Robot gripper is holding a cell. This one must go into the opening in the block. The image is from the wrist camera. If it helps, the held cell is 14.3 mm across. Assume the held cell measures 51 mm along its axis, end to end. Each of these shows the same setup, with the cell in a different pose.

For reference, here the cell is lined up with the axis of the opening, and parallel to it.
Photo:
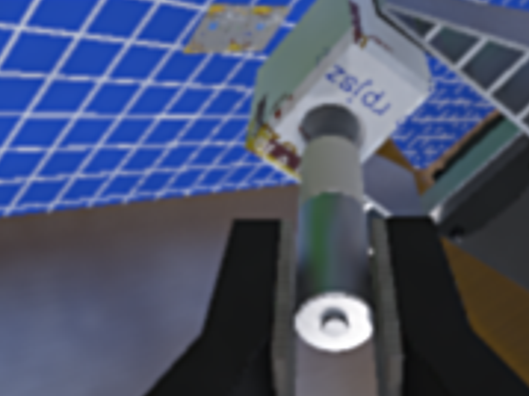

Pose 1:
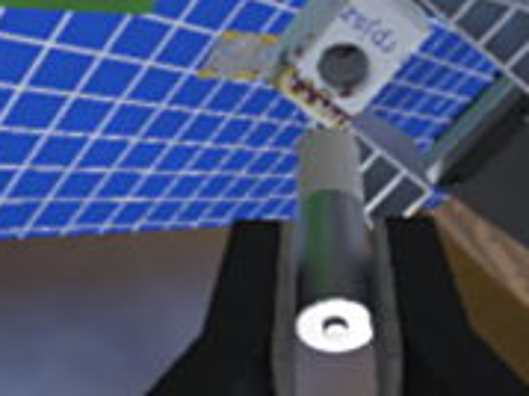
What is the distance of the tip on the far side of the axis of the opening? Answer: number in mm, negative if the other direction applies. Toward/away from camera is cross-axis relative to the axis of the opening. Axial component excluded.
2.8
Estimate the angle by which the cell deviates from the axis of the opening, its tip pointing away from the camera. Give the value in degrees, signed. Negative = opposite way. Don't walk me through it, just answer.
-10.0
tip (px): (328, 150)
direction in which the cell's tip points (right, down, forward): [-0.01, -0.57, 0.82]

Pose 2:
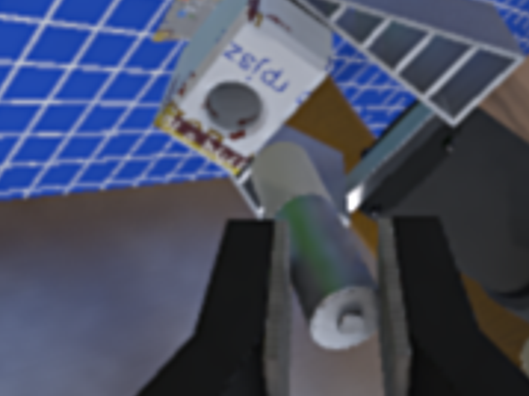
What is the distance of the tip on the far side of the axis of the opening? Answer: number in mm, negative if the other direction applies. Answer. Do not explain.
0.7
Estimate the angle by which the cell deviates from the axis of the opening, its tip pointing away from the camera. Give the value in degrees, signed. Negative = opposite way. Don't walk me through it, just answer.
5.0
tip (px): (279, 166)
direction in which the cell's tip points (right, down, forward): [-0.29, -0.47, 0.84]

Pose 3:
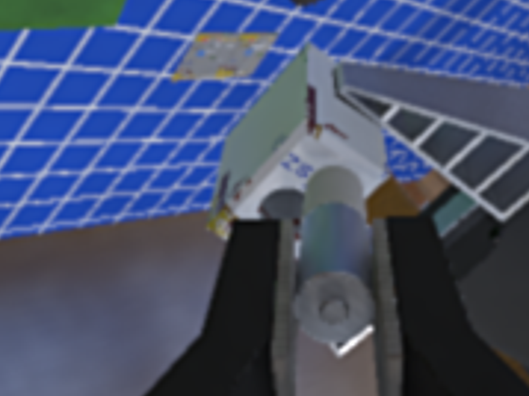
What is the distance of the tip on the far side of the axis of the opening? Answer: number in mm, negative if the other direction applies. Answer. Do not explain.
-12.9
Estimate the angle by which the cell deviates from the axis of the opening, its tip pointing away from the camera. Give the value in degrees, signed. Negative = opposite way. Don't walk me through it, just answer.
13.6
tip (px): (334, 192)
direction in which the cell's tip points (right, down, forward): [0.03, -0.29, 0.96]
